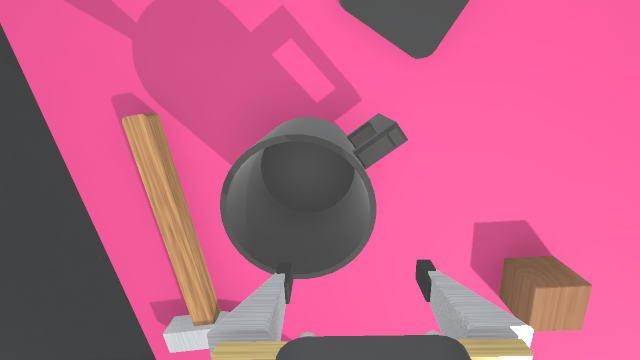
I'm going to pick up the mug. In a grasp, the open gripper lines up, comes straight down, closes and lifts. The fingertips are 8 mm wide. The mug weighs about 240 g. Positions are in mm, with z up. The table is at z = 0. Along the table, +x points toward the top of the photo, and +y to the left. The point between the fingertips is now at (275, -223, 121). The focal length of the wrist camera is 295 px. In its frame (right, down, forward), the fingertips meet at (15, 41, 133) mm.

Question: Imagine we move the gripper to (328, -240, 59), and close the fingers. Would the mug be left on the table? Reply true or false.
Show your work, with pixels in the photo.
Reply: Open fingertips: (329, 134) and (422, 131)
Their height above the table: 59 mm
Way in: a finger hits the mug at (318, 137).
Answer: true

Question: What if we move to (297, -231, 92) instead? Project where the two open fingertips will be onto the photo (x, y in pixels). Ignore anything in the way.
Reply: (313, 202) and (419, 200)

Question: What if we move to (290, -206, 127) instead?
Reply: (250, 249) and (381, 246)
